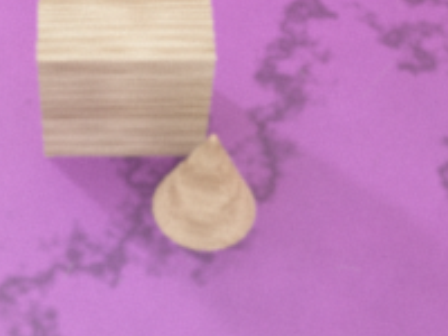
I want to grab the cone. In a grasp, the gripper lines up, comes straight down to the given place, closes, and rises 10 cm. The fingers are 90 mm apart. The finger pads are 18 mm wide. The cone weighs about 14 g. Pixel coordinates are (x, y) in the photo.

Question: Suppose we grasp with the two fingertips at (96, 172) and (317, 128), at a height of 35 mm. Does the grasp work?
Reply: Yes.
